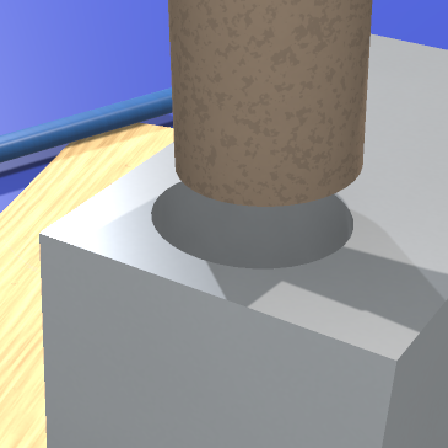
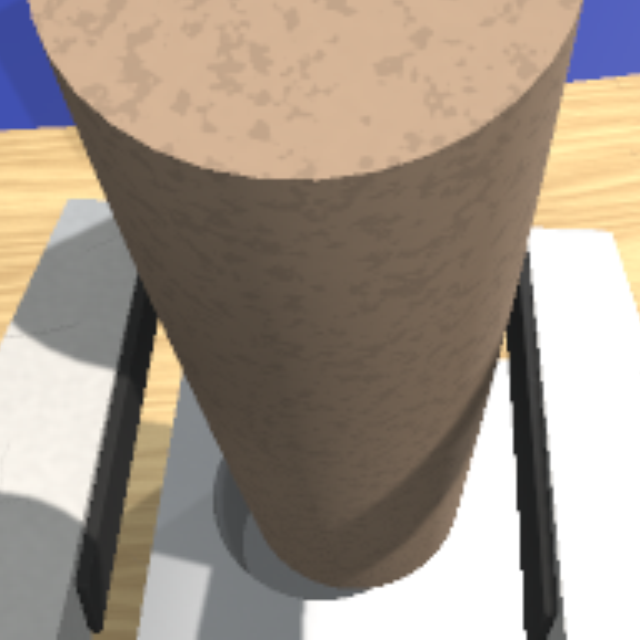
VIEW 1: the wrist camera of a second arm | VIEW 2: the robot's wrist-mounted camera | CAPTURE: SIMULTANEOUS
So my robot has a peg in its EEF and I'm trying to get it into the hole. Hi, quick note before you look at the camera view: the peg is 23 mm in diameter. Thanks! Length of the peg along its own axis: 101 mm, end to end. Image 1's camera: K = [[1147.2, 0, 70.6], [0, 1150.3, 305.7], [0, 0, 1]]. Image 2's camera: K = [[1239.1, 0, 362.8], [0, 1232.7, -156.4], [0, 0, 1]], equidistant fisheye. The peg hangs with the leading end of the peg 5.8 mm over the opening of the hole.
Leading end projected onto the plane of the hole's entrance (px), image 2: [354, 498]
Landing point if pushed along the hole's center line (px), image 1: [264, 203]
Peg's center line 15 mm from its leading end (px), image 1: [268, 45]
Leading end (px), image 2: [355, 491]
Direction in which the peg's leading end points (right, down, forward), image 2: [0.01, 0.68, 0.73]
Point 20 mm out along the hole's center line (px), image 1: [263, 63]
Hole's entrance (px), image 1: [251, 216]

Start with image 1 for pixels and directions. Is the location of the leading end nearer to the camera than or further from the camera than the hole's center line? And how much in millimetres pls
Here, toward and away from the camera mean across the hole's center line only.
Further, 4 mm

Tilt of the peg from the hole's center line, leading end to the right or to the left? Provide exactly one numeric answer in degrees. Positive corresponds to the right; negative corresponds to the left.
4

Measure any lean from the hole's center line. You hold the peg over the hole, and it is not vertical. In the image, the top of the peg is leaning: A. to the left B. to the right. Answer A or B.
A
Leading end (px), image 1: [267, 161]
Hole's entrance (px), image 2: [321, 497]
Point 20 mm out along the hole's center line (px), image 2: [318, 469]
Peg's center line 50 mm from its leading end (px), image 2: [341, 349]

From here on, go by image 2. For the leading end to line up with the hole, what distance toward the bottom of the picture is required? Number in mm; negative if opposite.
0
